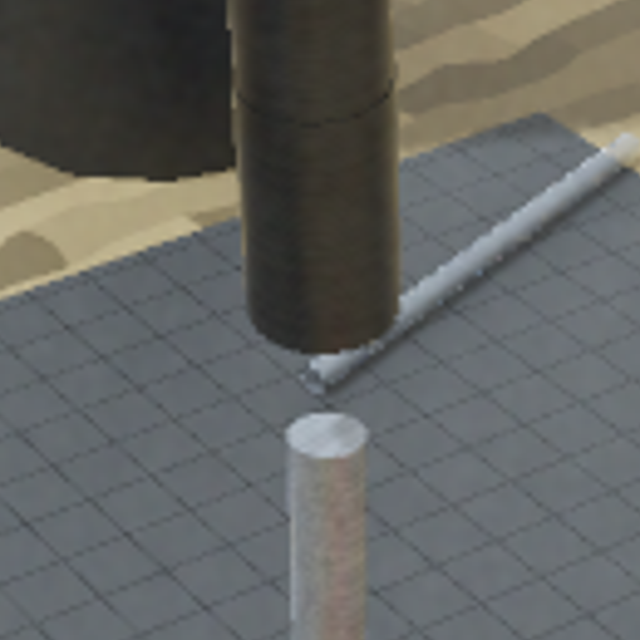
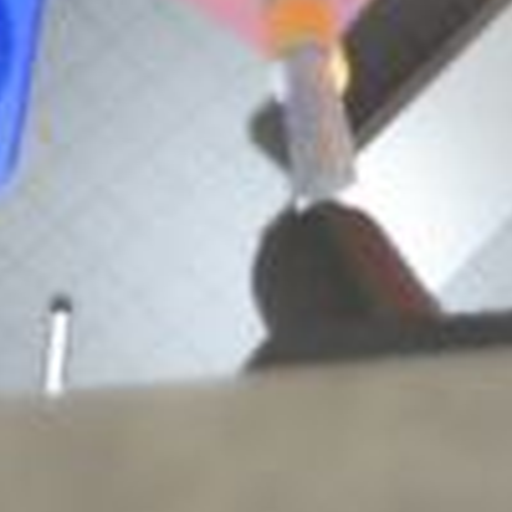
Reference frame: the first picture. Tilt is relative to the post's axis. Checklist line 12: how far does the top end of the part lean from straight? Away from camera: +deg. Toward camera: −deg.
-10°

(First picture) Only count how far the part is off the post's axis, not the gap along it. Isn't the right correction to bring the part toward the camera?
Yes

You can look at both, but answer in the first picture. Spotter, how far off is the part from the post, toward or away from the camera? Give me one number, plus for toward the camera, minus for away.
-1.7 mm
